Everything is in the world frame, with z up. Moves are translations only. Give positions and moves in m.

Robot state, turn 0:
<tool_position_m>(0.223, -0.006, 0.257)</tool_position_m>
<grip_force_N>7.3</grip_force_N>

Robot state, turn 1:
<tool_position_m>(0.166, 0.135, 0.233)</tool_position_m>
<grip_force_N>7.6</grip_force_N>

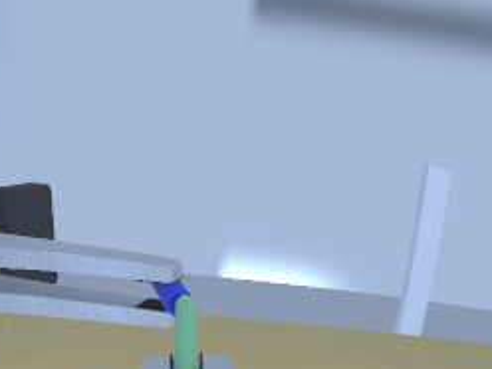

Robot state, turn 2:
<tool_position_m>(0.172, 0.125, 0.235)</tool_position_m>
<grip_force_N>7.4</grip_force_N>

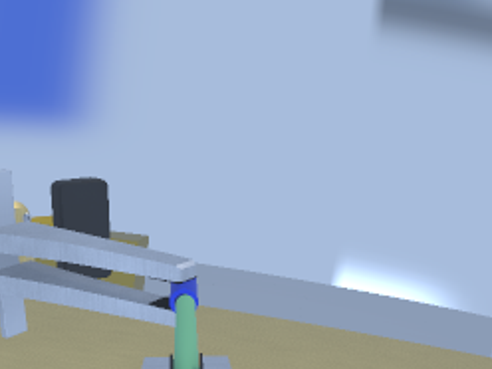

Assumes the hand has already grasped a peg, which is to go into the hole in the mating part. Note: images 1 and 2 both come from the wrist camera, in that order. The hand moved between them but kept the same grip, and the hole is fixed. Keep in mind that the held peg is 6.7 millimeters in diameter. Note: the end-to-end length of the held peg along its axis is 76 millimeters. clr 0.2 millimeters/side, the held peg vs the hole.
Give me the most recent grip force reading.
7.4 N
